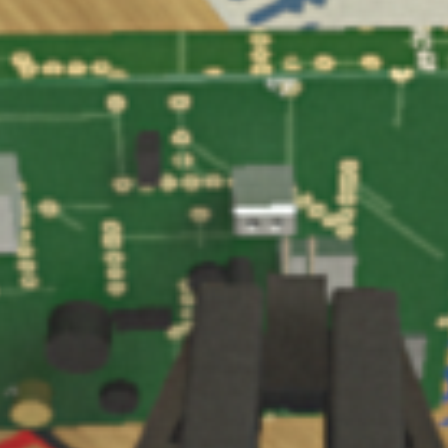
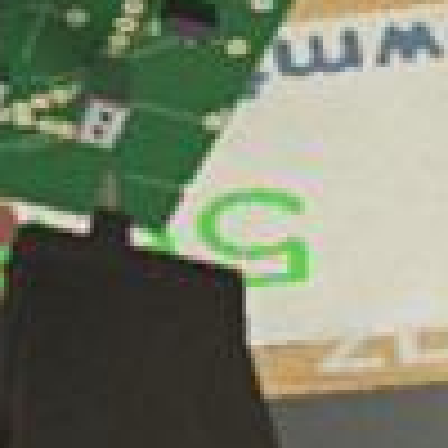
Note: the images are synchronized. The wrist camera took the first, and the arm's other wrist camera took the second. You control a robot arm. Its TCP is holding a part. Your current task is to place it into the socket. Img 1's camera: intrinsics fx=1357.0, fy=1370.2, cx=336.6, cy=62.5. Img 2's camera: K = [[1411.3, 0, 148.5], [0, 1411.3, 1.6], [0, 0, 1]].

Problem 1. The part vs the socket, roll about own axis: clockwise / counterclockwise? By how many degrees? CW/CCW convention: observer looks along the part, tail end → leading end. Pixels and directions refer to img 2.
Hard to tell from this view: somewhere between 15° clockwise and 16° counterclockwise. A closer look or another angle would help.
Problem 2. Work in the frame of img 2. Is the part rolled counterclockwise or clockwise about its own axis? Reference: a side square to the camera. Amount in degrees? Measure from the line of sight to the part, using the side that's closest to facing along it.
Hard to tell from this view: somewhere between 27° clockwise and 18° counterclockwise. A closer look or another angle would help.
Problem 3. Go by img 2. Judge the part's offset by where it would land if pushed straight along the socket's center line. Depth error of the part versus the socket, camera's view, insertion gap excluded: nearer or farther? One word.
farther
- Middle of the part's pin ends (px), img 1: (298, 240)
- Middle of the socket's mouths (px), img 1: (265, 224)
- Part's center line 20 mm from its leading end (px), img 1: (293, 399)
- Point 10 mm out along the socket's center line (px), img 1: (269, 295)
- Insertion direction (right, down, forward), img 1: [-0.08, -0.63, 0.77]
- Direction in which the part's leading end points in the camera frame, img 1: [0.00, -0.63, 0.78]
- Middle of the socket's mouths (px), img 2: (100, 125)
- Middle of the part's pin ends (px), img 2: (107, 183)
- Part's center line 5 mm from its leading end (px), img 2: (105, 221)
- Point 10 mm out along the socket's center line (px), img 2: (95, 204)
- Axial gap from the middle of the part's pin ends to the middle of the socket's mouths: 4.4 mm
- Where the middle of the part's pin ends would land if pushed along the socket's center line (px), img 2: (109, 149)
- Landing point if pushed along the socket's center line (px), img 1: (296, 210)
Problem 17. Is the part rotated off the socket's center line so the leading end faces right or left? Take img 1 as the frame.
Right
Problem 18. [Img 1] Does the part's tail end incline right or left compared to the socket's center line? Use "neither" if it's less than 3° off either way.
Left
